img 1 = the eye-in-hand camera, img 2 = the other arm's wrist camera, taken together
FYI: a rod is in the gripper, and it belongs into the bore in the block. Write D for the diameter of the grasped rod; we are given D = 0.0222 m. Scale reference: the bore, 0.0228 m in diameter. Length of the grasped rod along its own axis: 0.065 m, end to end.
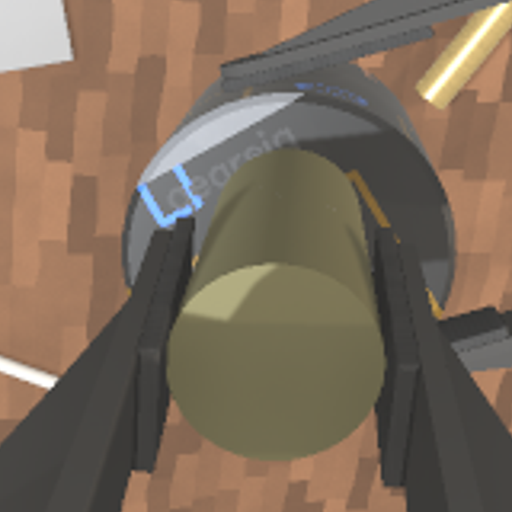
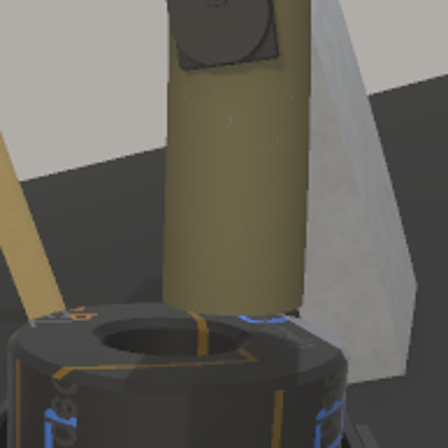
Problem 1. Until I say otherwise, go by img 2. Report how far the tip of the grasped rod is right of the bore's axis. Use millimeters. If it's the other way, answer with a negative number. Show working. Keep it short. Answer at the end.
Tip at [232, 299], bore at [171, 335]
Gap along the axis ≈ 6.7 mm
Pushed straight in, it lands at [230, 341]
Its miss has a component of 59.2 px right
Scale that way ≈ 6.29 px/mm
Offset = 59.2 / 6.29 = 9.4 mm
Answer: 9.4
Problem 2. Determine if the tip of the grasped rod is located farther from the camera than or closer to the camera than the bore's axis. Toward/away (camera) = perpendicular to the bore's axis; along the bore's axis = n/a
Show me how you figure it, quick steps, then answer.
Img 2: tip at [232, 299], bore at [171, 335]
Img 1: tip at [288, 218], bore at [286, 266]
Let g be the gap along the axis, d the offset away from img 2's camera, and s the offset to the right in img 2
s ≈ 9.4 mm
In img 2 it looks 5.8 mm out along the axis: 0.97 g + 0.24 d - 0.01 s = 5.8
In img 1 it looks -0.5 mm across the axis (right is positive): -0.95 d - 0.31 s = -0.5
Solving: g = 6.7 mm, d = -2.5 mm
Answer: closer
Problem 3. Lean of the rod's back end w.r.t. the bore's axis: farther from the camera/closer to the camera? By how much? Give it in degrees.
0°
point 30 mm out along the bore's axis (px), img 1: [279, 325]
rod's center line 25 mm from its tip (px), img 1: [284, 261]
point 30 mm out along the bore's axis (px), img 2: [177, 149]
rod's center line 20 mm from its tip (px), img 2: [237, 172]
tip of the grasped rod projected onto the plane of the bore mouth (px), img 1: [289, 208]
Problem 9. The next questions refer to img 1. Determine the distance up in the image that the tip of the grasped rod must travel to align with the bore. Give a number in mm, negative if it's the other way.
-9.8
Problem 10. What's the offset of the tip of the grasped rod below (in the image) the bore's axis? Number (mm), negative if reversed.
-9.8
